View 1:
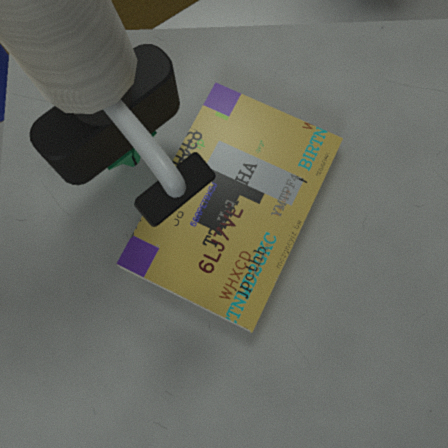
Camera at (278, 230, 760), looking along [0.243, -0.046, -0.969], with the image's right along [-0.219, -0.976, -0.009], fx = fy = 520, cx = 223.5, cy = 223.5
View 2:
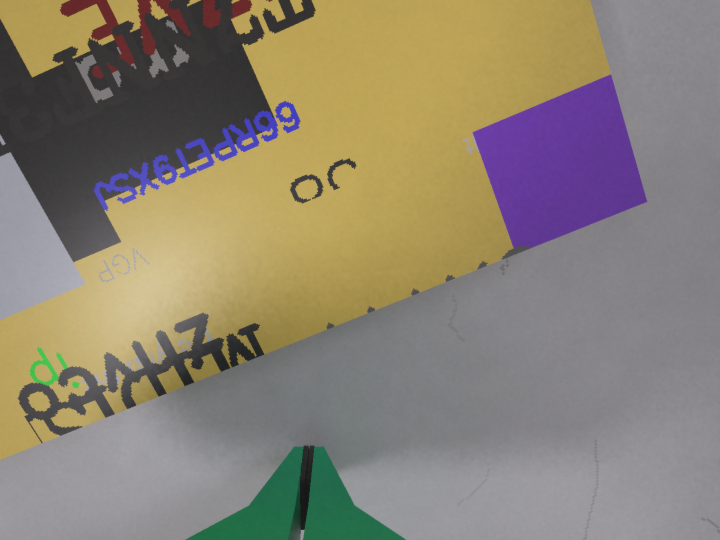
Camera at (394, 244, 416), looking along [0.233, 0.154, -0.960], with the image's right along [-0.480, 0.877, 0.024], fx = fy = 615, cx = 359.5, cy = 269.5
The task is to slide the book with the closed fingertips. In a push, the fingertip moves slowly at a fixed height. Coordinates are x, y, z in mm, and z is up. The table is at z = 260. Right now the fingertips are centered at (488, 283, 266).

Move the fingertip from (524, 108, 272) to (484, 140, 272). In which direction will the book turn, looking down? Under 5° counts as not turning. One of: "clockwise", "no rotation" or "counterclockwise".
no rotation
